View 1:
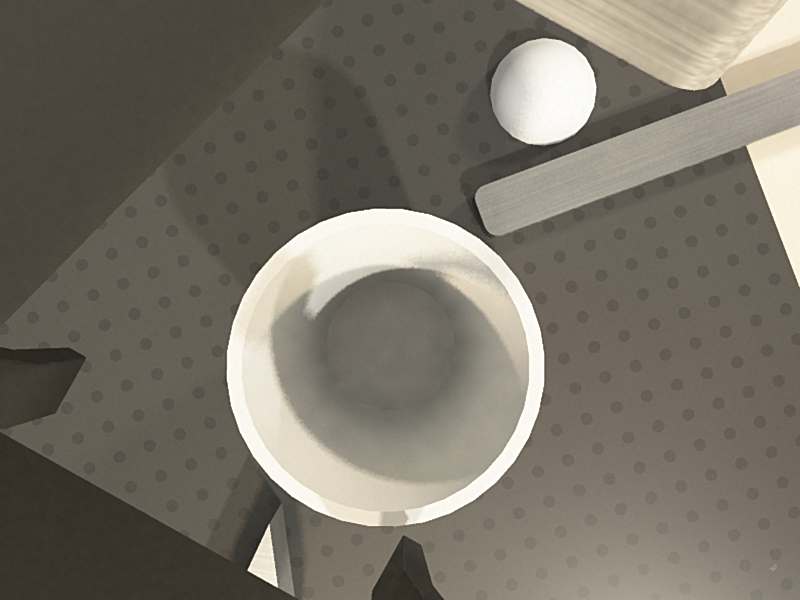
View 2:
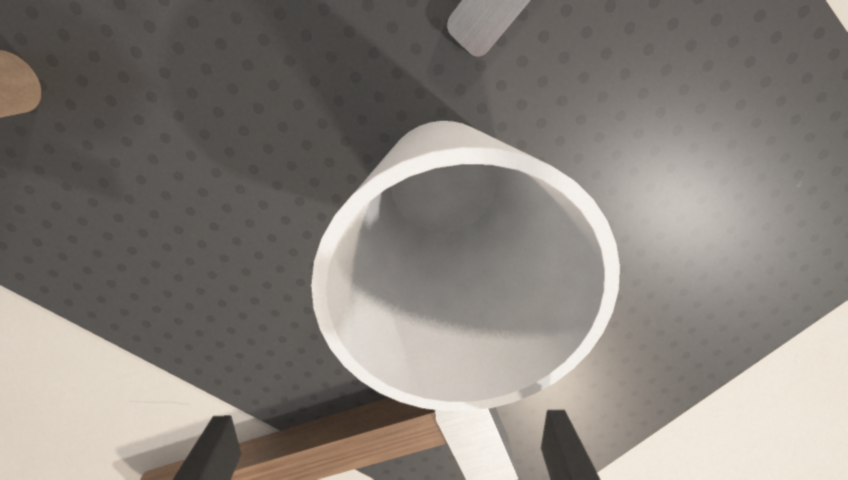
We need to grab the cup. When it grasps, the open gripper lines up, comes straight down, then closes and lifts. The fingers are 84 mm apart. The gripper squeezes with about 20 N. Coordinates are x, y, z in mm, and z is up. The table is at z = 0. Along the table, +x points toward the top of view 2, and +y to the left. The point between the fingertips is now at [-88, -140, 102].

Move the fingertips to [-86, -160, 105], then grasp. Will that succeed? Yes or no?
No

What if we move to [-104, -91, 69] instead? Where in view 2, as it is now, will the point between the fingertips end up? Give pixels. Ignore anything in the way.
[259, 390]

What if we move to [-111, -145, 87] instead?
[410, 444]

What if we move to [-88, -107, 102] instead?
[269, 434]
